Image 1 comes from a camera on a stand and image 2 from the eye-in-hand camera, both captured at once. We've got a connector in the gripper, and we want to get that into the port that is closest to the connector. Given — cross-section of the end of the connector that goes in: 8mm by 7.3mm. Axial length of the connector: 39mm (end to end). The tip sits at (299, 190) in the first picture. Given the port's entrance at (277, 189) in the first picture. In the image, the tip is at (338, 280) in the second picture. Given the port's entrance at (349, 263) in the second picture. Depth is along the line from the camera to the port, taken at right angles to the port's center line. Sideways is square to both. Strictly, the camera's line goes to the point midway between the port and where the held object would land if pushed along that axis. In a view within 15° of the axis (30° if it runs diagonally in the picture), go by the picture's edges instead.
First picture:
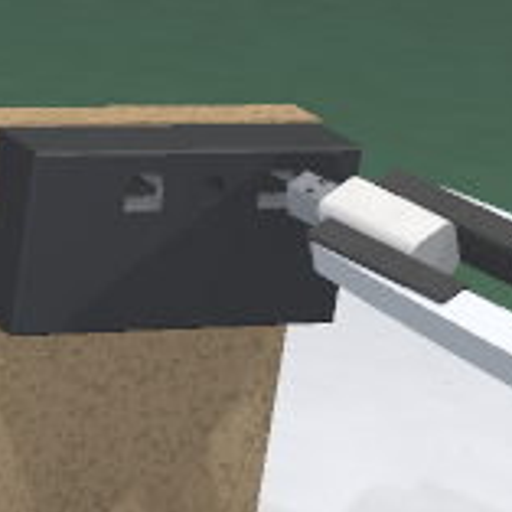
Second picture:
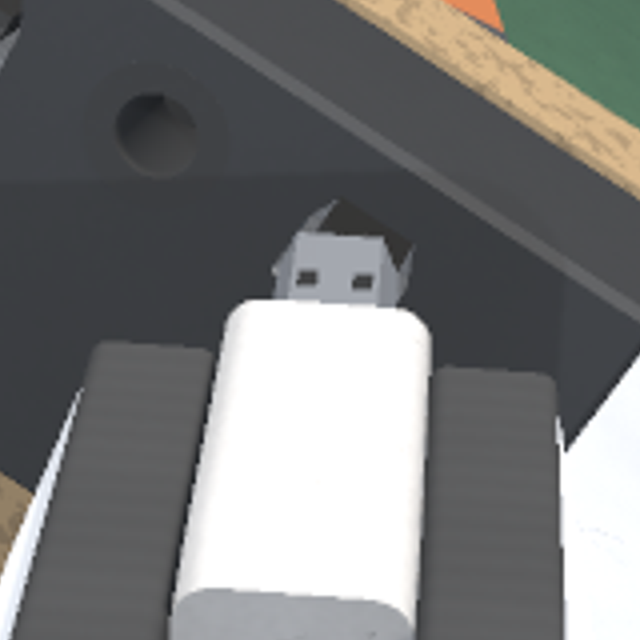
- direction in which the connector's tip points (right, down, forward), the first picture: [-0.56, -0.36, 0.75]
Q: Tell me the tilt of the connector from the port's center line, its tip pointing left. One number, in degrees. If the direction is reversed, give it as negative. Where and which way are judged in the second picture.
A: 10
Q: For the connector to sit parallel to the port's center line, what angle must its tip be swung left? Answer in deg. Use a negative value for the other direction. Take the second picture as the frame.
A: -10
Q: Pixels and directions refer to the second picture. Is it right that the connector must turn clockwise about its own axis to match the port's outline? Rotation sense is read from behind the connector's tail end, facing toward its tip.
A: yes
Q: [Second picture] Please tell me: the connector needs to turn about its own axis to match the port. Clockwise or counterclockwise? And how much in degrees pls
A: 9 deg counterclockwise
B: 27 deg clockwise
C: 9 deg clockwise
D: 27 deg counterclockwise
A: B
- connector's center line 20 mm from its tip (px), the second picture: (316, 463)
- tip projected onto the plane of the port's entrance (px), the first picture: (278, 179)
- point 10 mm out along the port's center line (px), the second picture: (314, 317)
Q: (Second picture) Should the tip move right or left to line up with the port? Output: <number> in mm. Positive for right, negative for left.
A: -1.2
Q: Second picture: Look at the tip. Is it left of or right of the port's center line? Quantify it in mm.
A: 1.2 mm right
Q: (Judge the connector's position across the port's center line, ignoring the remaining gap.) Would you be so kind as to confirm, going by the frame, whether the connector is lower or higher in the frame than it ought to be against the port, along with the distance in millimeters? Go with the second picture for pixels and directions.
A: Higher, 2.0 mm
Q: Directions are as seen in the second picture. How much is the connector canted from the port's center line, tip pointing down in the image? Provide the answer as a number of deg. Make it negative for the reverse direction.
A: -10
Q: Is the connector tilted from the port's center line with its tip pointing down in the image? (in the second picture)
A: no
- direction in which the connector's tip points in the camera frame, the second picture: [0.06, -0.51, 0.86]
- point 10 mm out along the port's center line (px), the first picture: (302, 203)
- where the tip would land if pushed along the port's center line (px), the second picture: (365, 238)
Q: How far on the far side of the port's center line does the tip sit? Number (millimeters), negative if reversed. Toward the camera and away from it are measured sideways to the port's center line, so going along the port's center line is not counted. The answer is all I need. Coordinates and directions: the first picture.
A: -1.0
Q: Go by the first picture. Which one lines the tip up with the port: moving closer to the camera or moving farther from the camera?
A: farther
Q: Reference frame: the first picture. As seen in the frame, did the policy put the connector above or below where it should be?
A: Above
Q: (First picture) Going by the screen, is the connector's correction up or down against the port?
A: The correction is down on the screen.
